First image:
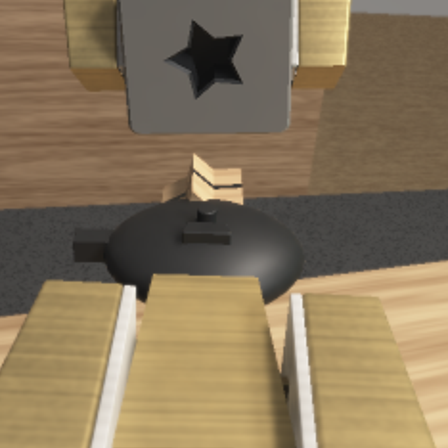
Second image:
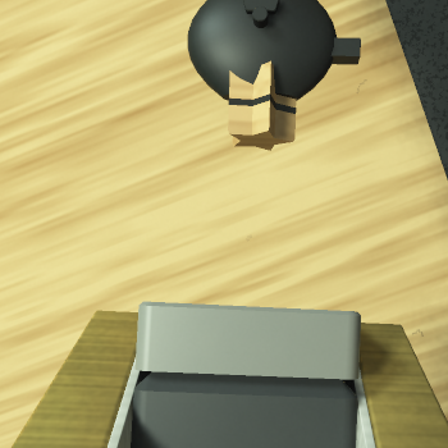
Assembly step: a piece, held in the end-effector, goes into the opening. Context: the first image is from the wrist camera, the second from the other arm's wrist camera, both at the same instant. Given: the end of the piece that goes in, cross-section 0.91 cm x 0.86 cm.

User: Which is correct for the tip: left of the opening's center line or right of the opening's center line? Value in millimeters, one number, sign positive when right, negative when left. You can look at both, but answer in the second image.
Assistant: 0.0
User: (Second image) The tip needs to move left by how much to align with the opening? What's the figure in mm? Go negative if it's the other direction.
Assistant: 0.0
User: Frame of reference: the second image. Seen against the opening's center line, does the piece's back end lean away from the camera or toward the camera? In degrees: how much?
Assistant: 0°
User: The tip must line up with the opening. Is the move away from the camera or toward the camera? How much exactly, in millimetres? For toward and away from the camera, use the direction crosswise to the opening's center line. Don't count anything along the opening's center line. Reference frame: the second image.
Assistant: 6.7 mm toward
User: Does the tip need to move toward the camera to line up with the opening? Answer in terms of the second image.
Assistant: yes
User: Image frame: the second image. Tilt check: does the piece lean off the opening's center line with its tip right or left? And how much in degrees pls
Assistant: 1° right
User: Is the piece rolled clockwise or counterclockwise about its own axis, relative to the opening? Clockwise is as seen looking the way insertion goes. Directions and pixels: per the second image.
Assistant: clockwise
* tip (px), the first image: [205, 187]
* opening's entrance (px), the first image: [207, 60]
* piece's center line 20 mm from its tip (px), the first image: [204, 294]
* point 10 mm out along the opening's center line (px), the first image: [205, 90]
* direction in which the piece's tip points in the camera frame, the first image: [-0.04, -0.55, 0.83]
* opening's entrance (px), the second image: [251, 306]
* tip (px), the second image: [259, 141]
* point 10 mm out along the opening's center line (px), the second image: [255, 223]
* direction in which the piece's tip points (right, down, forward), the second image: [-0.03, 1.00, -0.04]
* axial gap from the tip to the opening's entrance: 22.1 mm
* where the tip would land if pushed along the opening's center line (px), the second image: [251, 306]
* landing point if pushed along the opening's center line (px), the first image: [209, 107]
